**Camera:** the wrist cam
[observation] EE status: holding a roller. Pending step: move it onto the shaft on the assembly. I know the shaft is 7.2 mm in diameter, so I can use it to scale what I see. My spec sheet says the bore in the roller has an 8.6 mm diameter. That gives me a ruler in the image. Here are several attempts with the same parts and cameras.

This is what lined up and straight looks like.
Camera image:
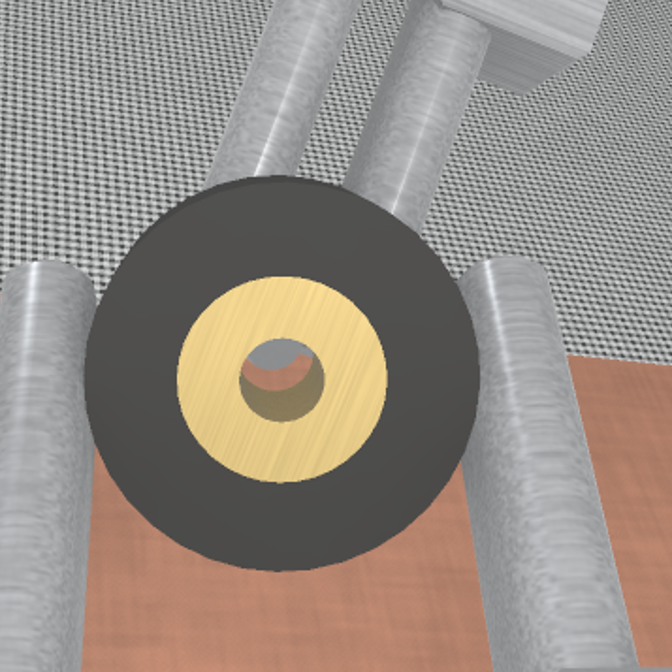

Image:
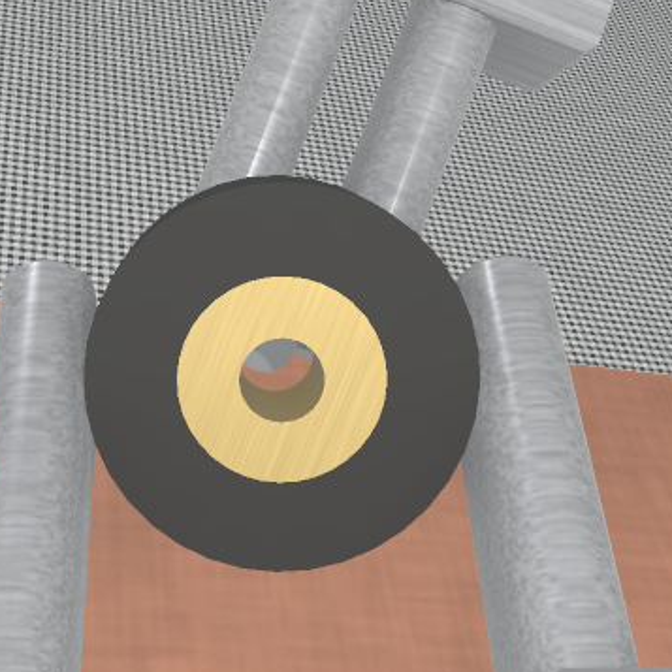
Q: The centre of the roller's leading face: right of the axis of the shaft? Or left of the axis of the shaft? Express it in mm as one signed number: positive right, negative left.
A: 1
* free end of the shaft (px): (265, 340)
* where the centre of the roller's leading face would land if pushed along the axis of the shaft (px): (274, 347)
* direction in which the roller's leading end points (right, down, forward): [0.00, -0.11, 0.99]

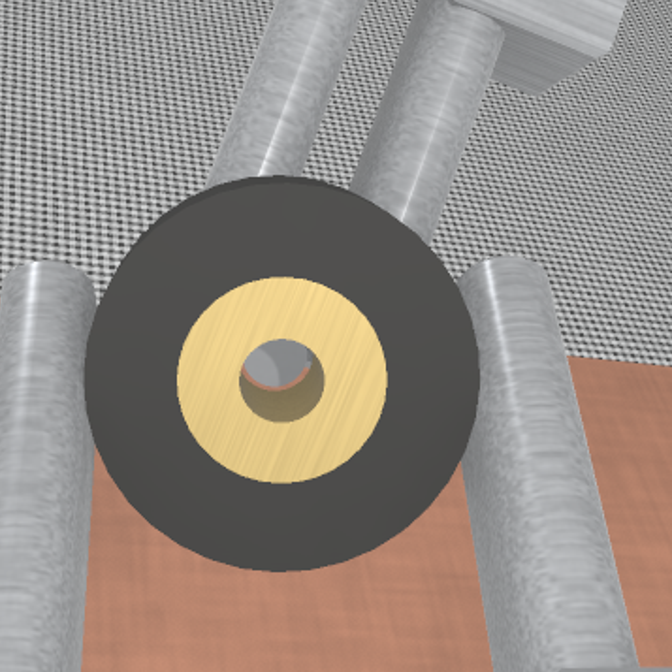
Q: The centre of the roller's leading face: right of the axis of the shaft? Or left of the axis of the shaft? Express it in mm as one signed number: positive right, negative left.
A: 0
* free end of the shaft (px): (274, 354)
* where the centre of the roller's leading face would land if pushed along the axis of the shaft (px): (274, 352)
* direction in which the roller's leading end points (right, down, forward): [0.00, -0.11, 0.99]

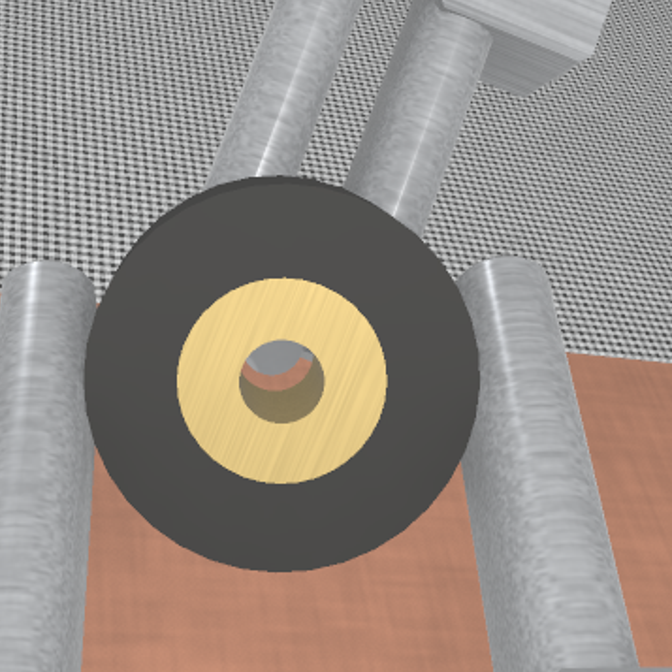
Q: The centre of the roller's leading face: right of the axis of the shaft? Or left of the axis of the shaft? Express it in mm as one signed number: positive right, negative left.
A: 0
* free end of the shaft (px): (271, 344)
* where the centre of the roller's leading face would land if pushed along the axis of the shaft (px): (271, 341)
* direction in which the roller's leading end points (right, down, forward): [0.00, -0.12, 0.99]

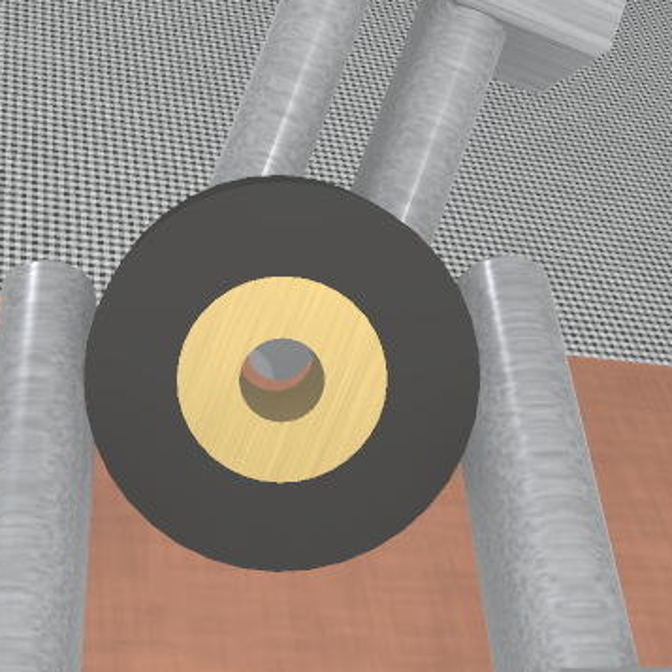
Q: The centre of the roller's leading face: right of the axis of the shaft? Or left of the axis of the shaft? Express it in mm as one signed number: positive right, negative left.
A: -1
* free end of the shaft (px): (279, 349)
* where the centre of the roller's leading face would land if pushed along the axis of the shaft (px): (273, 349)
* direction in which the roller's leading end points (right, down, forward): [0.00, -0.11, 0.99]

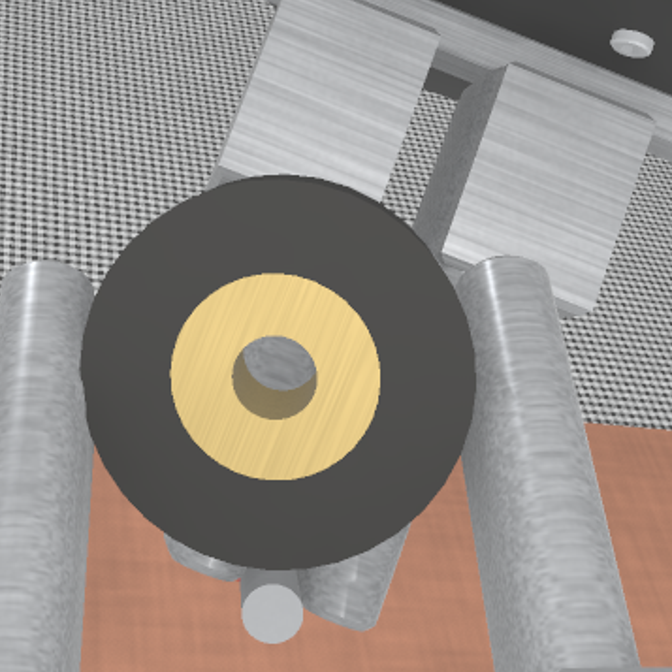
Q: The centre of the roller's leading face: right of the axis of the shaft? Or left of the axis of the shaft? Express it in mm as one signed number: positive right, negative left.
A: 6
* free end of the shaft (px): (272, 614)
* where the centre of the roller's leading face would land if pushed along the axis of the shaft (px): (280, 345)
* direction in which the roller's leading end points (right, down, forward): [0.11, -0.09, 0.99]

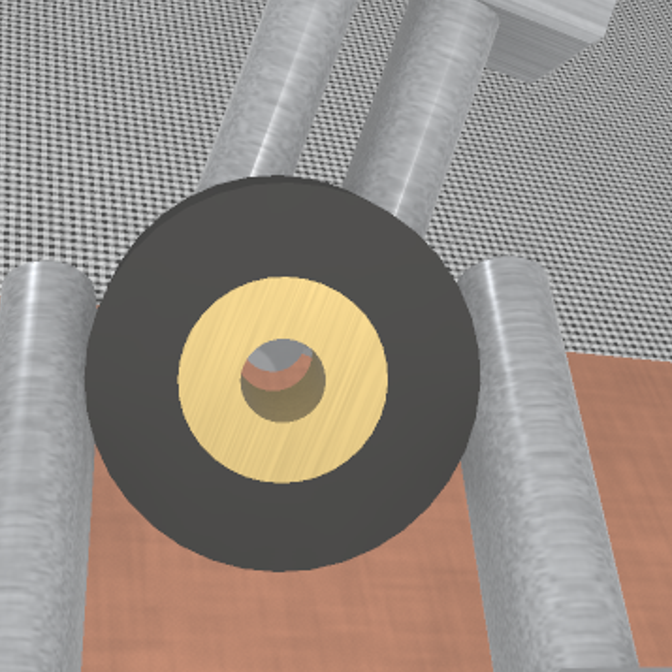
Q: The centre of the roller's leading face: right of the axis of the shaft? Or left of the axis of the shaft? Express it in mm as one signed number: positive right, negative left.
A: 0
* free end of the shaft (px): (272, 339)
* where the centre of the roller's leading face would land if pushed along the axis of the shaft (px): (273, 351)
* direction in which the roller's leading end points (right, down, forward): [-0.02, -0.11, 0.99]

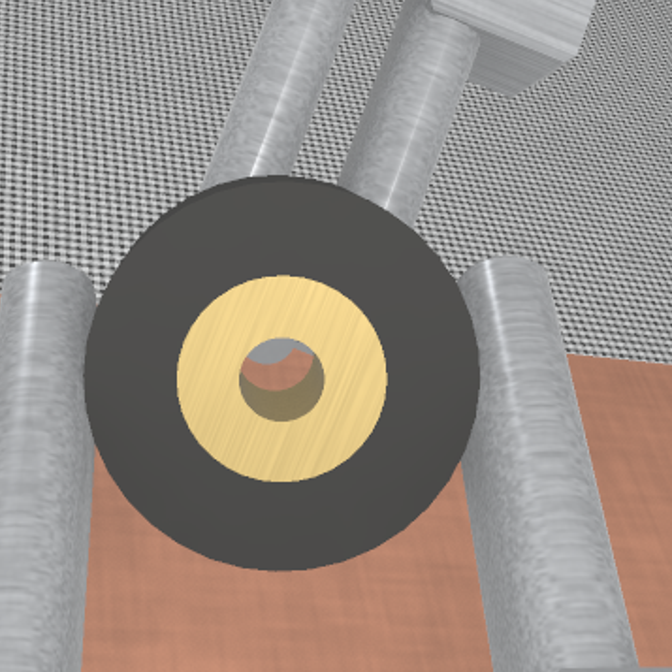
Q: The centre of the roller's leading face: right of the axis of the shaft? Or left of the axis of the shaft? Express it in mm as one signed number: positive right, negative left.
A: 0
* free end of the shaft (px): (266, 334)
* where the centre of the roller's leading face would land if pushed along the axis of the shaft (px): (269, 332)
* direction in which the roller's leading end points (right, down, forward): [0.00, -0.10, 0.99]
